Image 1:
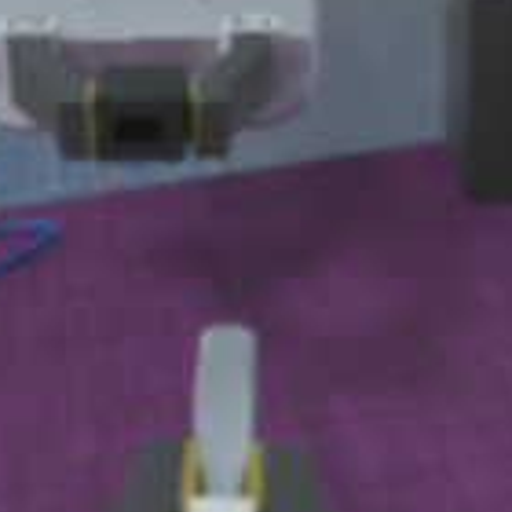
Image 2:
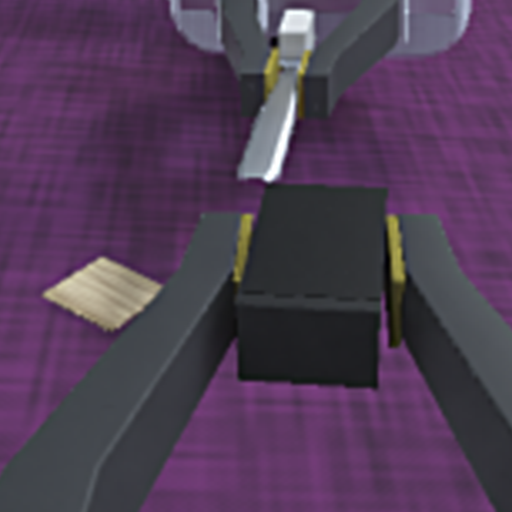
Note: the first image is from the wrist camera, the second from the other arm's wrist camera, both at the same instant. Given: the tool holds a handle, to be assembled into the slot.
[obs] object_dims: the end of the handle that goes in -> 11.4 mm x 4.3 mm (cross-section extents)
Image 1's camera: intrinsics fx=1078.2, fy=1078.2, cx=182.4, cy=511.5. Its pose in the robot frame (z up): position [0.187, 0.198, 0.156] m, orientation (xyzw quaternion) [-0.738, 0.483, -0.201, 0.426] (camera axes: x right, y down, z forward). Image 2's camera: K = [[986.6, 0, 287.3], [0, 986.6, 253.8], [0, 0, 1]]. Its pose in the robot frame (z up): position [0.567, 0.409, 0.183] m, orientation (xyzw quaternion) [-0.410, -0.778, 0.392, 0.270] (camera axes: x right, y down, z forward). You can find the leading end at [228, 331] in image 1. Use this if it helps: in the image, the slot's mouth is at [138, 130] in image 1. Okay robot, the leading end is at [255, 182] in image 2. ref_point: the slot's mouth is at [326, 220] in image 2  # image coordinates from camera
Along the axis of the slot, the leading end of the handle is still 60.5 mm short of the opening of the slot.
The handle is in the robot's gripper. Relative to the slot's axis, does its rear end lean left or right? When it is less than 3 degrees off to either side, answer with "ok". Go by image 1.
ok
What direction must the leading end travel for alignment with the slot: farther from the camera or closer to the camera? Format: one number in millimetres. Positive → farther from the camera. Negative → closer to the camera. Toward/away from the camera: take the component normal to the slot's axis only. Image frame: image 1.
-23.0
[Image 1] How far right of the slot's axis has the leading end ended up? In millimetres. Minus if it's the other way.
+25.5
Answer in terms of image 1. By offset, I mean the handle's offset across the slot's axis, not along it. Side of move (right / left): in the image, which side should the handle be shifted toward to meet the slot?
Left
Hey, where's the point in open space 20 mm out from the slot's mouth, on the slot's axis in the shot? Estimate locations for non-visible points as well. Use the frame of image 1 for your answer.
[132, 153]
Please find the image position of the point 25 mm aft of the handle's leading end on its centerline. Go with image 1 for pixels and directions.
[225, 385]
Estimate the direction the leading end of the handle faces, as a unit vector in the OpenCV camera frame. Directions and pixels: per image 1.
[0.05, -0.56, 0.82]
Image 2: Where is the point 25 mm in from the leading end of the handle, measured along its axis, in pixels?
[269, 139]
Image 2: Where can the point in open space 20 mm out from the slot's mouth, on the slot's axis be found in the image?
[333, 171]
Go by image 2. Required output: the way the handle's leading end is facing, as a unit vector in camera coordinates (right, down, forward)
[-0.12, 0.54, -0.84]
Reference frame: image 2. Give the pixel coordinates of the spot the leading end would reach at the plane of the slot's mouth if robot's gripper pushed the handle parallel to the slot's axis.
[216, 322]
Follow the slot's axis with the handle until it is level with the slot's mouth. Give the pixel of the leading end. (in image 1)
[228, 233]
